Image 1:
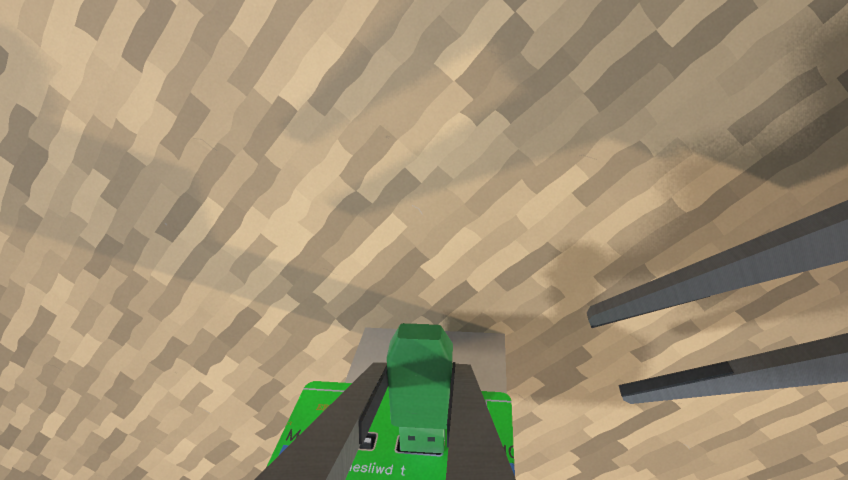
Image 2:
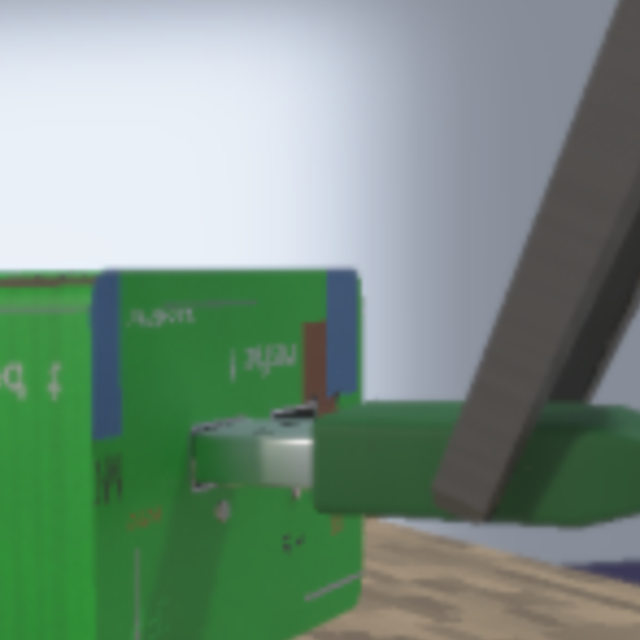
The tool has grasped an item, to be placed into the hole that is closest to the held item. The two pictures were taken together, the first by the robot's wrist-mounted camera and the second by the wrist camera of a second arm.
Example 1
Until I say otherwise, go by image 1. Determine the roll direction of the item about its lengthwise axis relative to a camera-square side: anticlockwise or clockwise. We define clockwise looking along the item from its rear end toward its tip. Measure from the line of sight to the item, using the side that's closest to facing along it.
clockwise
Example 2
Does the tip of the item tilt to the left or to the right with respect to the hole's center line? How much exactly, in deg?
left, 2°
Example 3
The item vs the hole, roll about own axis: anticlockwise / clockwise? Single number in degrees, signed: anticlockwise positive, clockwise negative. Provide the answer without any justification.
3
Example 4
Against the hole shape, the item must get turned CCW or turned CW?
CW
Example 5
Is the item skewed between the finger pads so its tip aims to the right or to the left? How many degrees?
left, 2°
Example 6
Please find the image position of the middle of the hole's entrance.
x=419, y=445
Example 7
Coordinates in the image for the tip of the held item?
x=422, y=445
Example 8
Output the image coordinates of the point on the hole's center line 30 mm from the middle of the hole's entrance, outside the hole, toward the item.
x=413, y=364
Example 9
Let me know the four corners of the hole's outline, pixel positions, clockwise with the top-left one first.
x=399, y=435, x=443, y=438, x=441, y=455, x=395, y=451
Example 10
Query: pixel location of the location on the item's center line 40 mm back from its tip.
x=419, y=333
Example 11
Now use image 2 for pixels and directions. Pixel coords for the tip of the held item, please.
x=220, y=450
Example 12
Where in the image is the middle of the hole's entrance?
x=219, y=452
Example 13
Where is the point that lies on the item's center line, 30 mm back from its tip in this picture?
x=545, y=462
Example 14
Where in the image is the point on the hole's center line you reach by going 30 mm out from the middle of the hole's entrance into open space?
x=546, y=462
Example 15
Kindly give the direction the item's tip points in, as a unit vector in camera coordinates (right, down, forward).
[-0.85, -0.04, 0.52]
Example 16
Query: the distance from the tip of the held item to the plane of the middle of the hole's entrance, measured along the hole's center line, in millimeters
0.4 mm
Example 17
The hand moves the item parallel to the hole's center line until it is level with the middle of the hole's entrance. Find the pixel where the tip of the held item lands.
x=216, y=450
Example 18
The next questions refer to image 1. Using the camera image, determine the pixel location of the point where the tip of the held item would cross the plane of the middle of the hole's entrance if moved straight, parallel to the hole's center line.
x=422, y=446
